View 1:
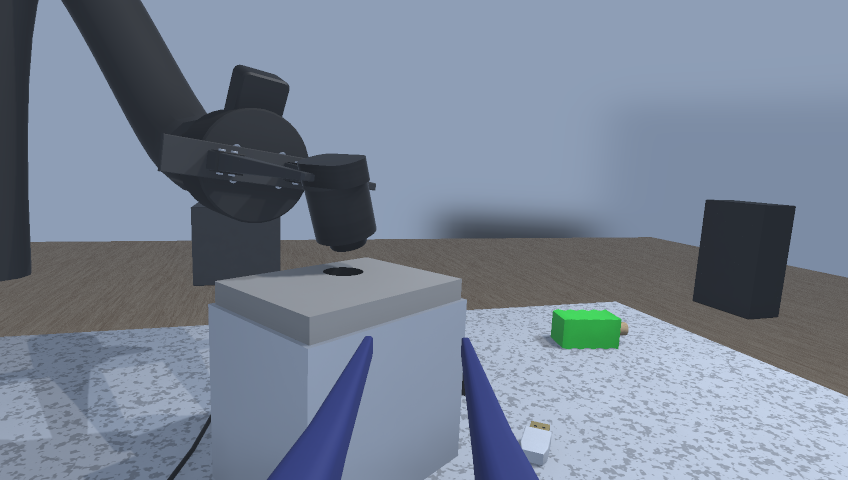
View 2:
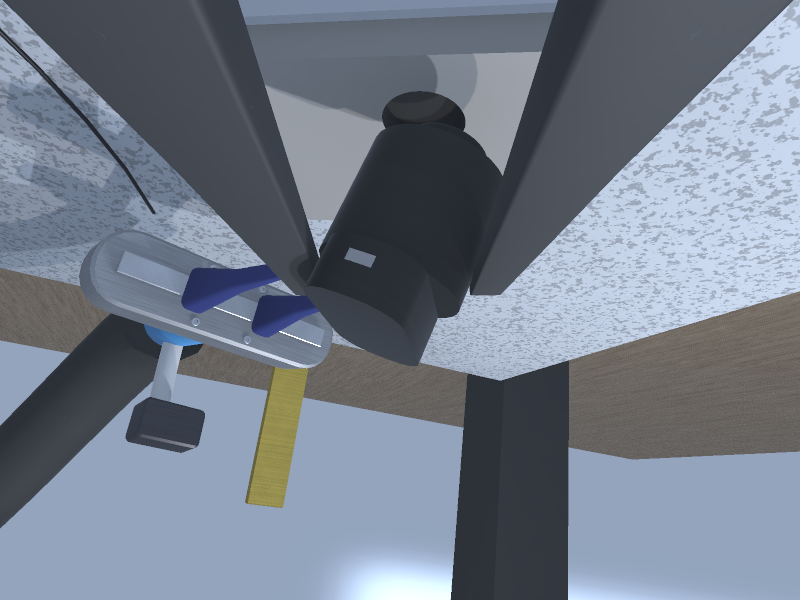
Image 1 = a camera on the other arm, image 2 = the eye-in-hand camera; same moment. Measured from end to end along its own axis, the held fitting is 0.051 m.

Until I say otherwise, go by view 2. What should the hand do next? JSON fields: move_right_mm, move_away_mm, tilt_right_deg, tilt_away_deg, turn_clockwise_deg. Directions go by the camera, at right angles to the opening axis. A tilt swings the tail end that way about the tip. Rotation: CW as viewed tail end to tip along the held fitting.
{"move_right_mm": -7.3, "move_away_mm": 6.6, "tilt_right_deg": 16, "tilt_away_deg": -3, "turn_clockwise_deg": 0}
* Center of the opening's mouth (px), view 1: (343, 271)
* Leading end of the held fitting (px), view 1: (348, 244)
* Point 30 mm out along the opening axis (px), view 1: (344, 218)
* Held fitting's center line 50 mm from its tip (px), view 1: (330, 160)
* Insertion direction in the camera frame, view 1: [-0.04, 0.99, 0.15]
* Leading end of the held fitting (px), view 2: (448, 151)
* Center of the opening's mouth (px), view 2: (423, 121)
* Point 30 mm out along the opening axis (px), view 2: (411, 218)
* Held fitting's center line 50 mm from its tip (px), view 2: (366, 329)
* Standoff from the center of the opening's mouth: 13.8 mm
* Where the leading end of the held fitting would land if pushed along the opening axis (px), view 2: (453, 107)
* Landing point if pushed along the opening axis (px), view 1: (348, 267)
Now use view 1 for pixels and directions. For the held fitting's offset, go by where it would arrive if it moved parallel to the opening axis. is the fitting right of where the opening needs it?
yes
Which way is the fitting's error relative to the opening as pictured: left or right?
Right
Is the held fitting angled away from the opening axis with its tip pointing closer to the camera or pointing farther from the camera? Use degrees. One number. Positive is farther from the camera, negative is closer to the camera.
11.4
